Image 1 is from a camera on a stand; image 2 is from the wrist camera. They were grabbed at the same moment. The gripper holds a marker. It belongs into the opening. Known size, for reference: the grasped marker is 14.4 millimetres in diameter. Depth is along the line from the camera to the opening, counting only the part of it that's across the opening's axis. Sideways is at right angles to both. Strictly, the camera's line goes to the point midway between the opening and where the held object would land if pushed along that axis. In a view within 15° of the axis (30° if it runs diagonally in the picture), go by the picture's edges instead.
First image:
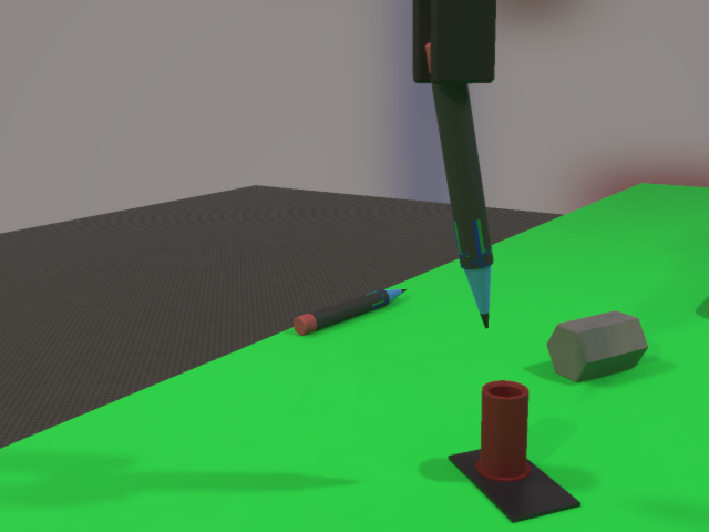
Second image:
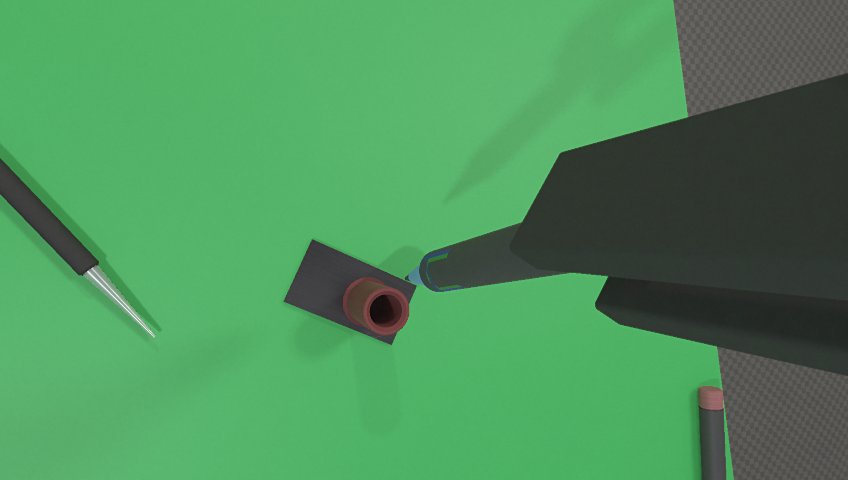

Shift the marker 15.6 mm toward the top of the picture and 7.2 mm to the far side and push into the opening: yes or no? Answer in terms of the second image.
No. That move goes the wrong way. Tilt the marker's tail end 10° toward the bottom of the picture, pivoting on its leading end. Move the marker 15.6 mm toward the bottom of the picture and 7.2 mm to the far side. Then guide it straight in.
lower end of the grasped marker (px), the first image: [486, 327]
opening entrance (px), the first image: [505, 389]
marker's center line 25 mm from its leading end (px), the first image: [478, 274]
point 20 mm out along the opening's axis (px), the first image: [506, 348]
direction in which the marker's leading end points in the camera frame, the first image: [0.19, 0.94, 0.29]
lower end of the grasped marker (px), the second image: [406, 278]
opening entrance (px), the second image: [386, 311]
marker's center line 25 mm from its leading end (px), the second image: [432, 272]
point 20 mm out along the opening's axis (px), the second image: [399, 317]
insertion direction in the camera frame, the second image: [-0.32, 0.00, 0.95]
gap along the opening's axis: 34.8 mm
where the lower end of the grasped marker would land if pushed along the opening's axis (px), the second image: [384, 273]
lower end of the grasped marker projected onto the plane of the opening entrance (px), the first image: [485, 400]

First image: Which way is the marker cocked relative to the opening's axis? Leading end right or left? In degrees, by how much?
9° right

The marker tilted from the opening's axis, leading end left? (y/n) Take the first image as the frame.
no
